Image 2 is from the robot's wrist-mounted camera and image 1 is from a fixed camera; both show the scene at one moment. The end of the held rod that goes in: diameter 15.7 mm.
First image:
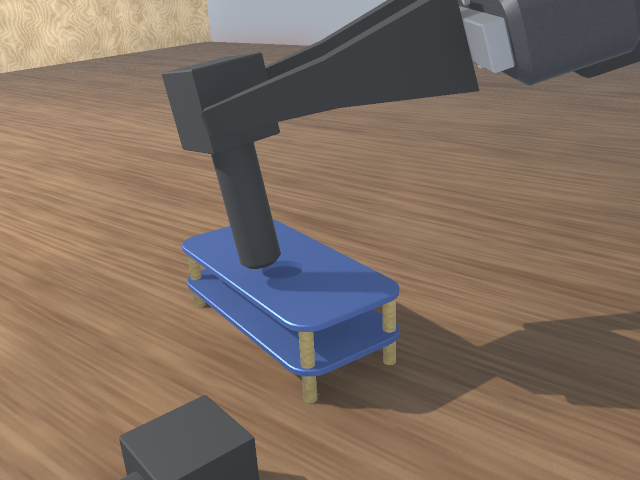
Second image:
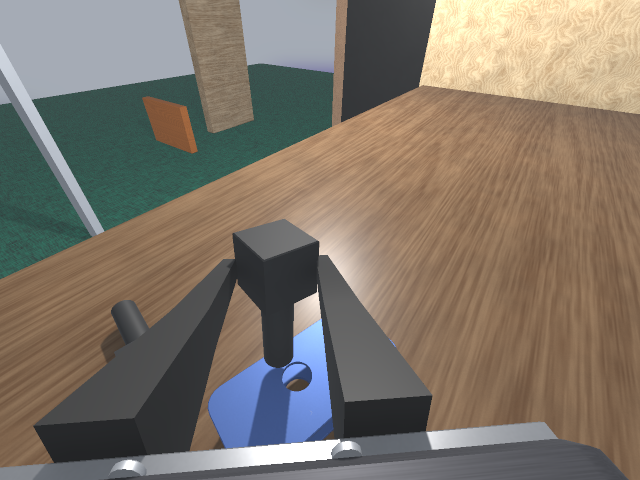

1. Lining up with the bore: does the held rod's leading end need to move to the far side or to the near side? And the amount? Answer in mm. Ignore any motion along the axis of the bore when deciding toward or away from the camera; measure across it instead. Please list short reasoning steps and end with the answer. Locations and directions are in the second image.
The second image: leading end at (278, 357), bore at (297, 375)
The first image: leading end at (261, 262), bore at (282, 269)
Let g be the gap along the axis, d the offset away from the second image's camera, and s the offset to the right in the second image
s ≈ -8.6 mm
In the second image it looks 10.0 mm out along the axis: 0.45 g + 0.89 d + 0.05 s = 10.0
In the first image it looks 3.2 mm out along the axis: 0.9 g - 0.01 d + 0.43 s = 3.2
Solving: g = 7.8 mm, d = 7.8 mm
=> 7.8 mm to the near side
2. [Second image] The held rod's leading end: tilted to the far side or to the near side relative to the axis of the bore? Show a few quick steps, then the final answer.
If it were straight, the held rod would be seen about 30° from end-on
It's seen about 39° from end-on
Its tail end leans 39 - 30 = 9° to the far side, so its leading end points to the near side
=> Near side
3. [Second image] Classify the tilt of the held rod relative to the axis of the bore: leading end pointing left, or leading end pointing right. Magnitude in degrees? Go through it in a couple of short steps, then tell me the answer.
Leading end at (278, 357)
50 mm back along its center line: (276, 283)
If it were straight, that would be at (270, 295)
The difference has a component of 7.5 px right
At about 2.29 px/mm, that's 7.5 / 2.29 = 3.3 mm
Its tail end leans asin(3.3 / 50) = 4° that way, so its leading end points left
=> 4° left
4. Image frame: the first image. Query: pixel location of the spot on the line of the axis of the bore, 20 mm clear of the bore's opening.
(278, 222)
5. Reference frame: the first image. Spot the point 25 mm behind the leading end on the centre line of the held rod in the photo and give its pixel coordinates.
(245, 200)
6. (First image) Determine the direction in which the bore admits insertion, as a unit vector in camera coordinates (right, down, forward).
[0.05, 0.92, 0.39]
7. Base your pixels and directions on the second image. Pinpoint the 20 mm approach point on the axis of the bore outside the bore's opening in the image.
(295, 356)
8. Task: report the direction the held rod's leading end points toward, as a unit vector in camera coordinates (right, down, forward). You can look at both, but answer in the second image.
[-0.05, 0.87, 0.49]
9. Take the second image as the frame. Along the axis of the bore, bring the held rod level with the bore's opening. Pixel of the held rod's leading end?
(279, 365)
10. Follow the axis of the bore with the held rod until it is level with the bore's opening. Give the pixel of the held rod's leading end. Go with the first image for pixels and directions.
(263, 280)
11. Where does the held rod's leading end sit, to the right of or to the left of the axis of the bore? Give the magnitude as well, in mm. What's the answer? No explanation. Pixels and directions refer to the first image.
7.6 mm left
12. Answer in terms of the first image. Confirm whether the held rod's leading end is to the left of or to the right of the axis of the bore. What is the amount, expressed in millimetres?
7.6 mm left
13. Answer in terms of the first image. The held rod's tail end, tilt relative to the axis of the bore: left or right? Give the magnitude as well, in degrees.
9° left
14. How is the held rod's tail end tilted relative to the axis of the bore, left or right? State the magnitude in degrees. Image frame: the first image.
9° left
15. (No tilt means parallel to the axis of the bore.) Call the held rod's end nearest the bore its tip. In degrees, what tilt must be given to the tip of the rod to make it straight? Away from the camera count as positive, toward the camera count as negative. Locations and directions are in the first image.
+4°
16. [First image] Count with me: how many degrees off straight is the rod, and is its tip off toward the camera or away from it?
4 degrees, toward the camera.
